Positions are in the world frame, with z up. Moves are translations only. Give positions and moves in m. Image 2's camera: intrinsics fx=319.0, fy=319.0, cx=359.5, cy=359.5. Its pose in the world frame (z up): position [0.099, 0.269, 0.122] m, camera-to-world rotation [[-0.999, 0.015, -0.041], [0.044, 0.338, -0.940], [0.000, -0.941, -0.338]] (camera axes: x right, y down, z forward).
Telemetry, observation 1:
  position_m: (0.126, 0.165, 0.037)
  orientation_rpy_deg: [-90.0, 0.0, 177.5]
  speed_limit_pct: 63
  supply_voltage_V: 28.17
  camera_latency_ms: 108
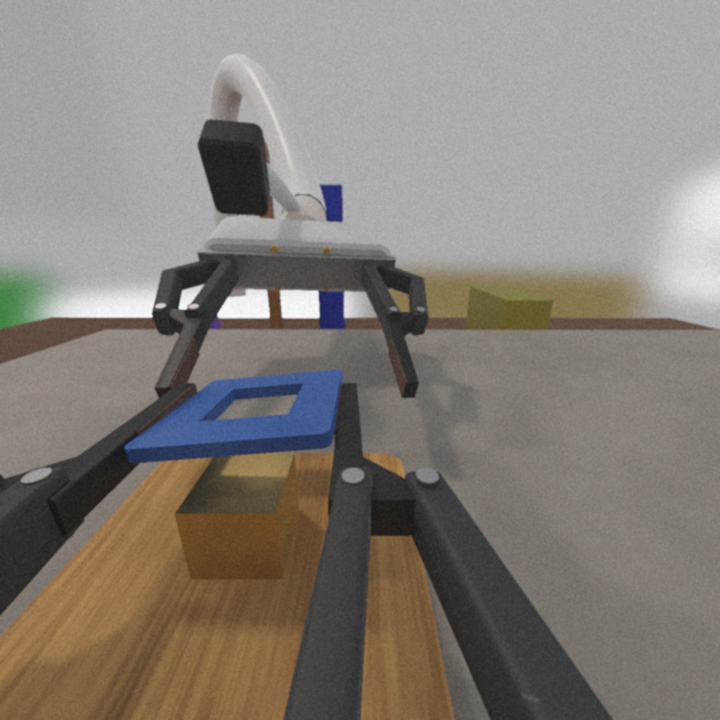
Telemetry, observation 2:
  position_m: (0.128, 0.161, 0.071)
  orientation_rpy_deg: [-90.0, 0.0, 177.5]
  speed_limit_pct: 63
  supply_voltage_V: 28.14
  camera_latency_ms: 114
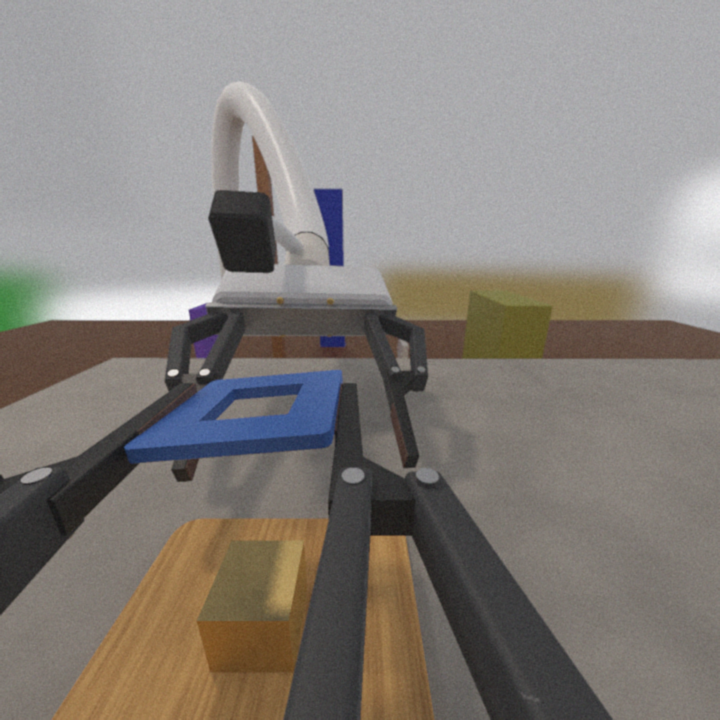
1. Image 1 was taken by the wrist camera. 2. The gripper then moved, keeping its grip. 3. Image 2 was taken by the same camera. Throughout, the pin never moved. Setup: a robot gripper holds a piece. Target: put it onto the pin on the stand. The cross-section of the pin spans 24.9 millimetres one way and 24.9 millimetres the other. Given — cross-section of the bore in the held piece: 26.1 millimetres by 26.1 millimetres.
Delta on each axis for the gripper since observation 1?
(0.002, -0.004, 0.034)
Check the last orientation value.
[-90.0, 0.0, 177.5]
